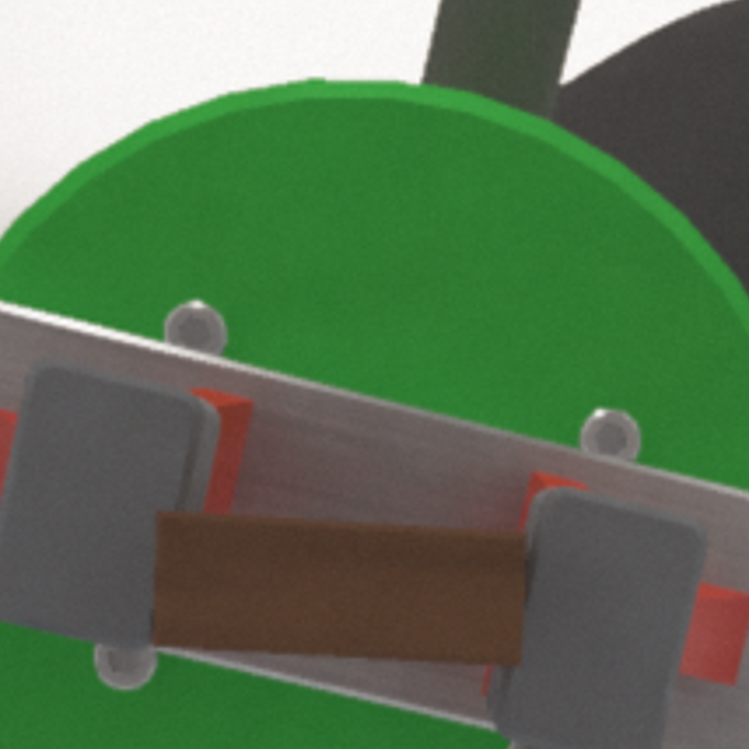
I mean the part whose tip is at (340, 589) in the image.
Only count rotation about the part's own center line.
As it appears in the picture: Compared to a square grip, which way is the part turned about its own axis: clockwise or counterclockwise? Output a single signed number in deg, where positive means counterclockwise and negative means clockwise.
10

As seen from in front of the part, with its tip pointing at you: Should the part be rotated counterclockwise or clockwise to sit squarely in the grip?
Clockwise

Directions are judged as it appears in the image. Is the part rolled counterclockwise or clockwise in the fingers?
Counterclockwise
